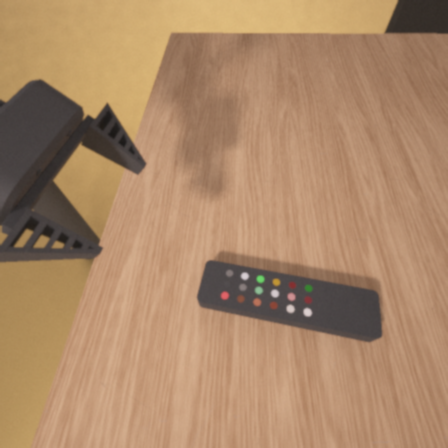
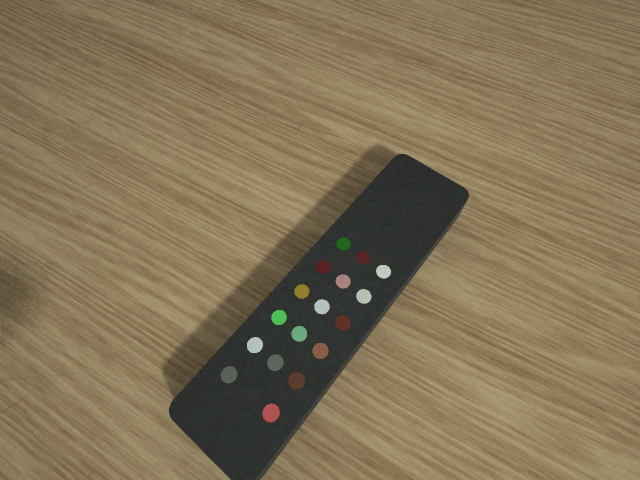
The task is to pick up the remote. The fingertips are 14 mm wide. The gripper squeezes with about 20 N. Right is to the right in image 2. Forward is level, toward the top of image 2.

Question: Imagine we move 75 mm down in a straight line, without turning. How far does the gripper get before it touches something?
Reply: All the way
